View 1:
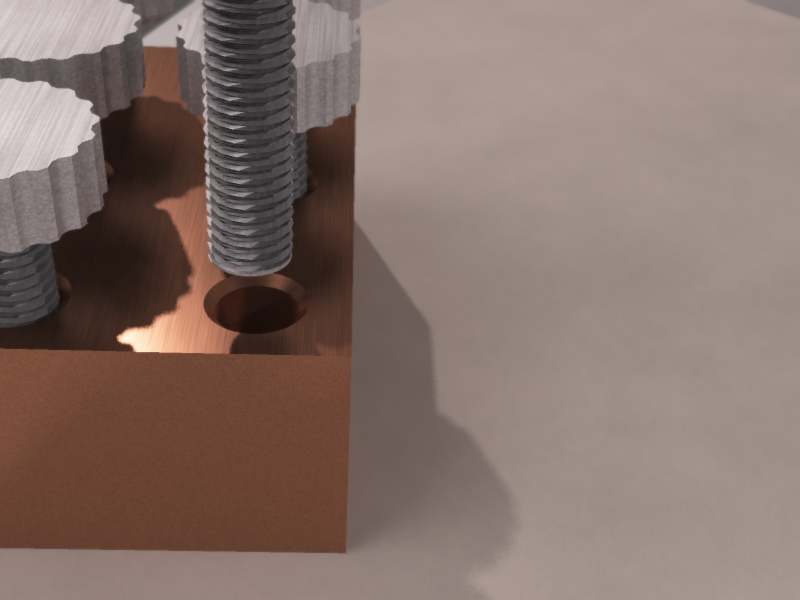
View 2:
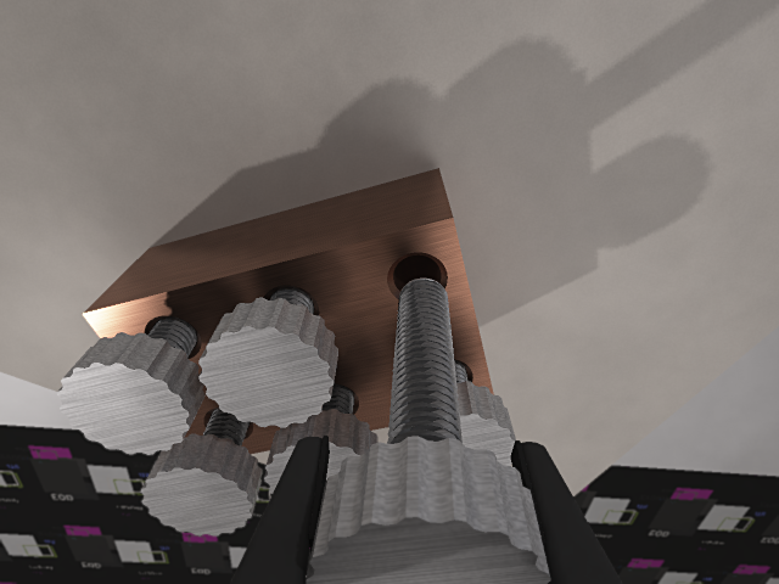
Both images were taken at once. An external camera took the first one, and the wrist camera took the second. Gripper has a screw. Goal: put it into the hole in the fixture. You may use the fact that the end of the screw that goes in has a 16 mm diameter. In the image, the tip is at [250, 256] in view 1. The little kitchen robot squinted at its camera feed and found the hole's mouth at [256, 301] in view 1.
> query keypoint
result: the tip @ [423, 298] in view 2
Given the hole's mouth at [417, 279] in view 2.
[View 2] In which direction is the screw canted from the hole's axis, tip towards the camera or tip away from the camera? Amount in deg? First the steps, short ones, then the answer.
Tip at [423, 298]
50 mm back along its center line: [424, 414]
If it were straight, that would be at [435, 415]
The difference has a component of 1.2 px towards the camera
At about 3.18 px/mm, that's 1.2 / 3.18 = 0.4 mm
Its back end leans asin(0.4 / 50) = 0° that way
Answer: 0°
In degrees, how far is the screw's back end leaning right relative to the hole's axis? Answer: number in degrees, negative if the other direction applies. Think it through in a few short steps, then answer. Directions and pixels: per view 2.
Tip at [423, 298]
50 mm back along its center line: [424, 414]
If it were straight, that would be at [435, 415]
The difference has a component of 10.6 px left
At about 4.42 px/mm, that's 10.6 / 4.42 = 2.4 mm
Its back end leans asin(2.4 / 50) = 3° that way, so its tip points right
Answer: -3
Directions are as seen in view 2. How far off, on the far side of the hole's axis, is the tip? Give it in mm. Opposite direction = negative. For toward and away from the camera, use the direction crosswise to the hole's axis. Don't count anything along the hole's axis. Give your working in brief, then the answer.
View 2: tip at [423, 298], hole at [417, 279]
View 1: tip at [250, 256], hole at [256, 301]
Let g be the gap along the axis, d the offset away from view 2's camera, and s the offset to the right in view 2
s ≈ 1.3 mm
In view 2 it looks 6.1 mm out along the axis: 0.5 g + 0.87 d - 0.01 s = 6.1
In view 1 it looks 8.6 mm out along the axis: 0.81 g + 0.15 d - 0.57 s = 8.6
Solving: g = 11.4 mm, d = 0.4 mm
Answer: 0.4
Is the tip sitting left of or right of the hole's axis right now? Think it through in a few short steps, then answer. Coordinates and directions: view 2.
Tip at [423, 298], hole at [417, 279]
Gap along the axis ≈ 11.5 mm
Pushed straight in, it lands at [421, 280]
Its miss has a component of 3.9 px right
Scale that way ≈ 2.97 px/mm
Offset = 3.9 / 2.97 = 1.3 mm
Answer: right
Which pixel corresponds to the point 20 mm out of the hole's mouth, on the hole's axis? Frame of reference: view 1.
[253, 214]
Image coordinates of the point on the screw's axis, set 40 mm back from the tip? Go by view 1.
[248, 53]
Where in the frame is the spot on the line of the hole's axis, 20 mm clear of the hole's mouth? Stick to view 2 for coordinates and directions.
[420, 312]
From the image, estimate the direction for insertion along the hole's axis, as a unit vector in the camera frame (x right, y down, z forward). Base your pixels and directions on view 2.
[0.01, -0.52, 0.86]
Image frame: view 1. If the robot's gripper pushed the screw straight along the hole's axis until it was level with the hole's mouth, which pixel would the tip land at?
[252, 305]
